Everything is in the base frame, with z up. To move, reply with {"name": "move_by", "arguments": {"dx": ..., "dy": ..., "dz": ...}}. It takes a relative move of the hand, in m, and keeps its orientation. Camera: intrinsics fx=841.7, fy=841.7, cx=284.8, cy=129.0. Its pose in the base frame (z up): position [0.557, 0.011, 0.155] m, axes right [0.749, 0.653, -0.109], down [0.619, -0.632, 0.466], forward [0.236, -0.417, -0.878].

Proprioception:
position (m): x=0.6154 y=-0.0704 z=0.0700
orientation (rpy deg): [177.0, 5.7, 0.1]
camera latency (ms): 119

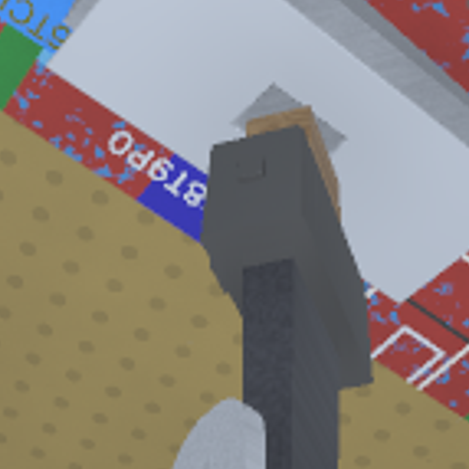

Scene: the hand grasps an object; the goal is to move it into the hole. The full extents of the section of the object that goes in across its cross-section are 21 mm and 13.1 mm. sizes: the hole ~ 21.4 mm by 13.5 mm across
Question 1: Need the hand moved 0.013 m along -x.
{"name": "move_by", "arguments": {"dx": -0.0130, "dy": 0.0000, "dz": 0.0000}}
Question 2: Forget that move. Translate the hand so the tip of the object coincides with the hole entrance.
{"name": "move_by", "arguments": {"dx": 0.0002, "dy": -0.0033, "dz": -0.0120}}
